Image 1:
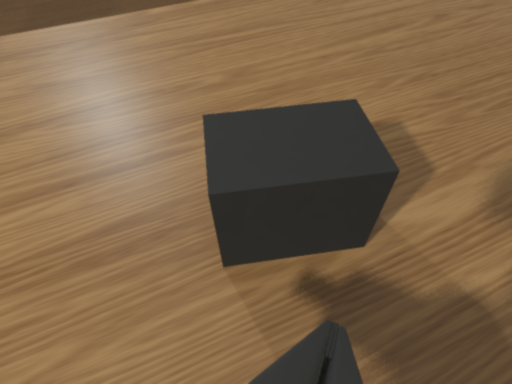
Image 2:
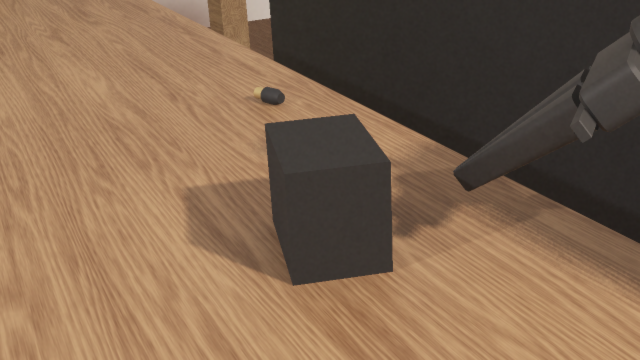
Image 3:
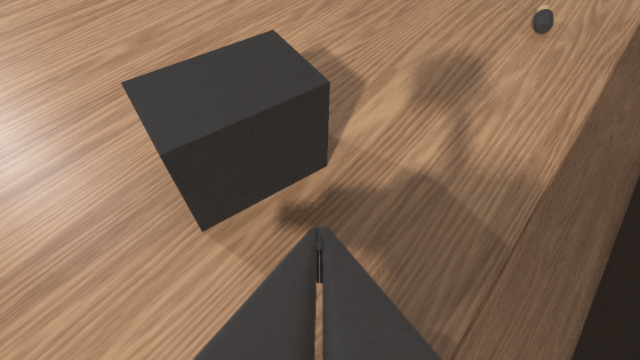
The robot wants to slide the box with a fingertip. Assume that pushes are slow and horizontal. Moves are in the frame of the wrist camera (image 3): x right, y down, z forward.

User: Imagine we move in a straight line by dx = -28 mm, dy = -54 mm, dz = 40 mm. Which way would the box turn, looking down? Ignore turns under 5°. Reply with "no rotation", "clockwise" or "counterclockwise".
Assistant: counterclockwise
